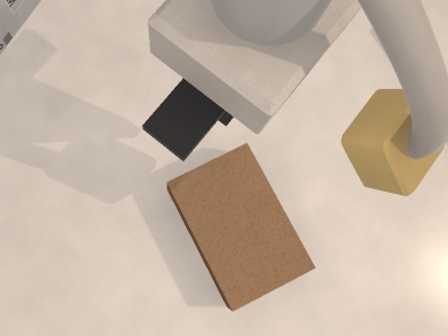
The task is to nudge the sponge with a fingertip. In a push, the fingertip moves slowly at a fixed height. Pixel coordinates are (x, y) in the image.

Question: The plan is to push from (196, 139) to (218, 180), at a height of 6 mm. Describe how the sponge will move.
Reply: It slides along with almost no turn.
